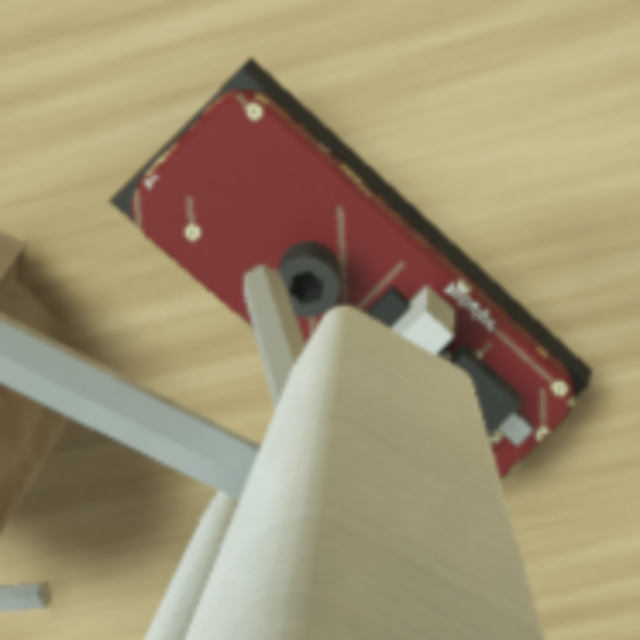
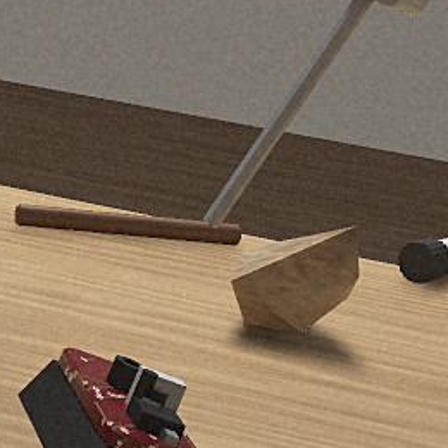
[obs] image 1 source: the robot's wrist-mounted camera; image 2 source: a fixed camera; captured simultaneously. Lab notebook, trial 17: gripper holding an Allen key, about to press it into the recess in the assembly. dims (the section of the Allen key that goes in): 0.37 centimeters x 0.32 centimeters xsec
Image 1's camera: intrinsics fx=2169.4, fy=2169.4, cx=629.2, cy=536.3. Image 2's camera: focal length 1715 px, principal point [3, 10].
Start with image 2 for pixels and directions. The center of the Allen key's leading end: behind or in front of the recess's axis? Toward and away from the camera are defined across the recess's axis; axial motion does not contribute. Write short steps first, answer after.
Image 2: tip at [209, 223], recess at [131, 362]
Image 1: tip at [262, 284], recess at [306, 287]
Let g be the gap along the axis, d the offset away from image 2's camera, and s the offset to the right in image 2
s ≈ 3.7 mm
In image 2 it looks 32.5 mm out along the axis: 0.98 g + 0.22 d = 32.5
In image 1 it looks 0.6 mm out along the axis: 0.34 g - 0.73 d - 0.6 s = 0.6
Solving: g = 30.8 mm, d = 10.5 mm
Answer: behind
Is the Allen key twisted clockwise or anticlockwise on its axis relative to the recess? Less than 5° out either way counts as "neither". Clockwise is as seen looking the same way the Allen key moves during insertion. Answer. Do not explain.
anticlockwise
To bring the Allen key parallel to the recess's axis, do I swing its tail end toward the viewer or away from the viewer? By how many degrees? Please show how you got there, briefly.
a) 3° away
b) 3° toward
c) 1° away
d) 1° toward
If it were straight, the Allen key would be seen about 83° from end-on
It's seen about 86° from end-on
Its tail end leans 86 - 83 = 3° away from the viewer, so its tip points toward the viewer
Answer: b
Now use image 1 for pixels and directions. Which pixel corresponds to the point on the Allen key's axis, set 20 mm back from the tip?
[277, 334]
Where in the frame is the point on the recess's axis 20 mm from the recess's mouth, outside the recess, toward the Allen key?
[291, 356]
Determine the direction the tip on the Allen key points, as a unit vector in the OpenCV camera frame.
[-0.22, -0.31, 0.93]
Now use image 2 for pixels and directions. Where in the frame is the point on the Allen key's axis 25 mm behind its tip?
[278, 124]
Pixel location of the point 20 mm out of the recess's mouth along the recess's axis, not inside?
[169, 272]
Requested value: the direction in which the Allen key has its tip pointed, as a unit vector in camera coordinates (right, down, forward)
[-0.56, 0.83, 0.04]
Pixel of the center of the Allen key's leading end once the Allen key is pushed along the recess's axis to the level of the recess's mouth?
[152, 360]
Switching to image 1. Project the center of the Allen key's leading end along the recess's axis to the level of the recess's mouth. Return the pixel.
[290, 183]
